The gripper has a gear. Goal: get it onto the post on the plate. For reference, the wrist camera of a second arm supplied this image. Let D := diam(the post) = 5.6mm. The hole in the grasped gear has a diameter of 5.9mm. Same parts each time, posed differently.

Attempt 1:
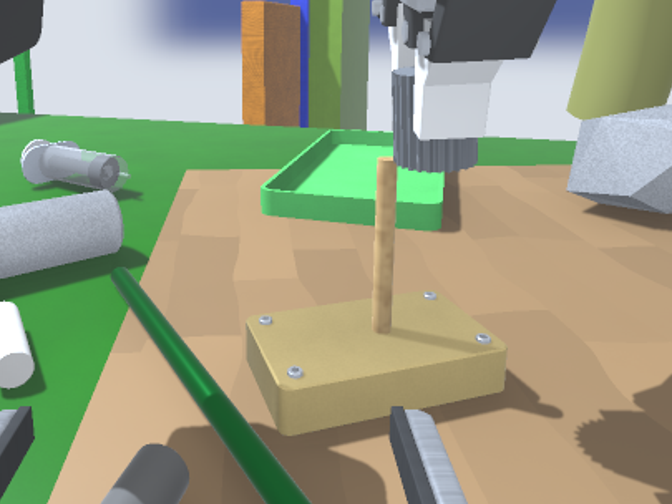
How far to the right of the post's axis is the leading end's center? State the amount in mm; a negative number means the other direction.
+12
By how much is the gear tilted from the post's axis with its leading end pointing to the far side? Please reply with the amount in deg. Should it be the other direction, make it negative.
+4
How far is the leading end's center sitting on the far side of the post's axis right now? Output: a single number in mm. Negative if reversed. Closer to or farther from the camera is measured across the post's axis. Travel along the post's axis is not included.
-10
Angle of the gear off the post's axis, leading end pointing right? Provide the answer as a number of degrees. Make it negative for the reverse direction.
+3
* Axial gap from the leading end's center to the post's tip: 2 mm

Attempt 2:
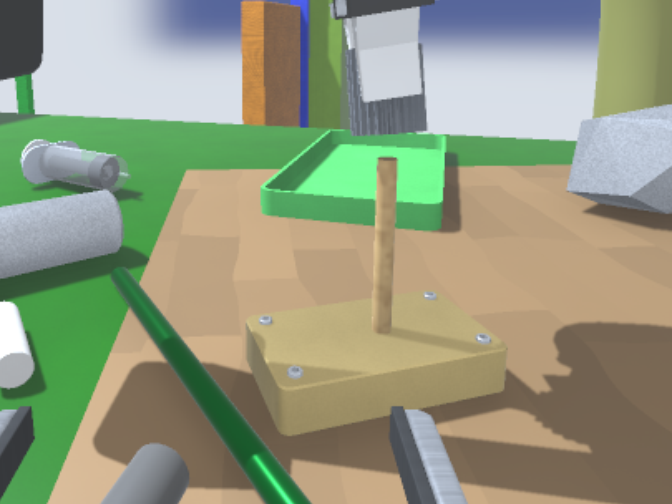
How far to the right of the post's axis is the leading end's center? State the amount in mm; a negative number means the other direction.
0
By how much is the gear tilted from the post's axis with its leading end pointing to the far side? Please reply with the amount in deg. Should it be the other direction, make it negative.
-8
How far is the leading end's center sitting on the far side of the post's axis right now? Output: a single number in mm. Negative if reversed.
0
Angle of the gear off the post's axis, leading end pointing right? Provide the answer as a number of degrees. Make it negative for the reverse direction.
+6
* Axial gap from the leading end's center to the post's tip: 7 mm

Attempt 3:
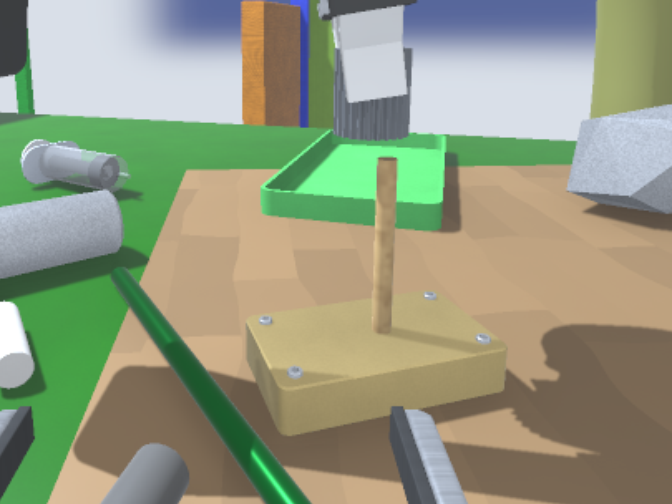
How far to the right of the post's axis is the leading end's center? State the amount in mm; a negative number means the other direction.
-5
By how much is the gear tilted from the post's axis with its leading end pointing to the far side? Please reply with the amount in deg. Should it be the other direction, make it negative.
0
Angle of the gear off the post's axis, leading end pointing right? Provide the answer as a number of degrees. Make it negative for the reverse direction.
0
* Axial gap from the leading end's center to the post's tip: 7 mm

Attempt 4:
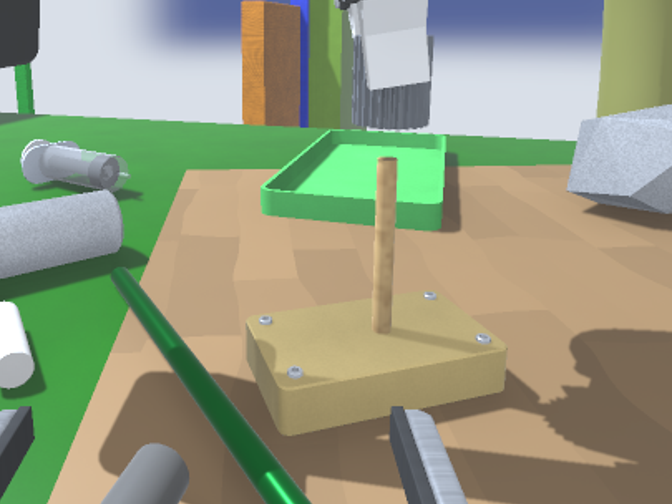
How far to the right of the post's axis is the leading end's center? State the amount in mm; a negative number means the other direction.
0
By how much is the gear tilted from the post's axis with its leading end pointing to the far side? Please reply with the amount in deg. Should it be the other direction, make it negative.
+1
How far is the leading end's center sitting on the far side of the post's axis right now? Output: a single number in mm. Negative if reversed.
-1
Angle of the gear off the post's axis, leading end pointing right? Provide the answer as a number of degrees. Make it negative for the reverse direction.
0
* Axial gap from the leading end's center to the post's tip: 10 mm
